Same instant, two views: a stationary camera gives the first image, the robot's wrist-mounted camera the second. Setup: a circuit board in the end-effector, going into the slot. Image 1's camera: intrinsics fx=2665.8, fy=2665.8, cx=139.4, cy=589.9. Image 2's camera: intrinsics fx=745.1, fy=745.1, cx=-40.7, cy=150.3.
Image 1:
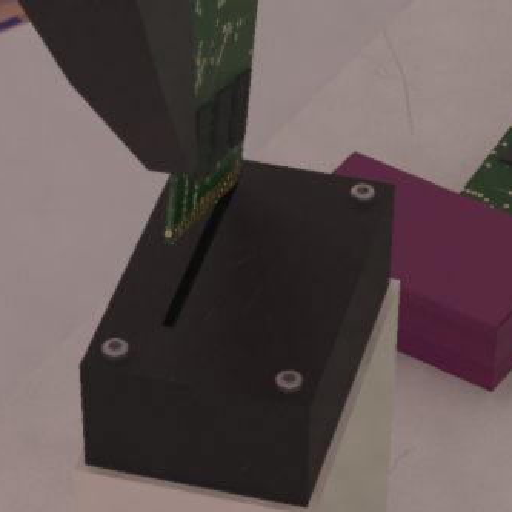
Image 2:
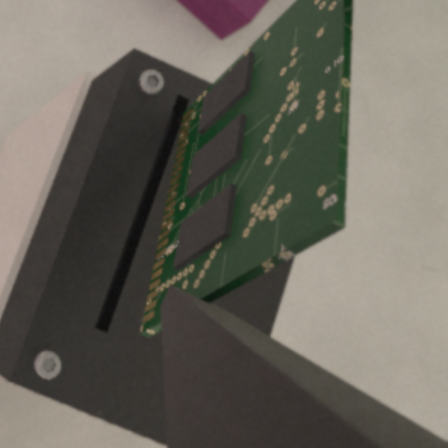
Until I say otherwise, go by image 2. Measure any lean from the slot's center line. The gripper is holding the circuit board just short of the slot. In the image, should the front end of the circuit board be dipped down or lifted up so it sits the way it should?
up
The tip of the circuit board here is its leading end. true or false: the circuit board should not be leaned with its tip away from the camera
false
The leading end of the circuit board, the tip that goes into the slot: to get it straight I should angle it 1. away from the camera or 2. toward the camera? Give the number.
1
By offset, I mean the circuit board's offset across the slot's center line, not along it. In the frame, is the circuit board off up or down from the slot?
down
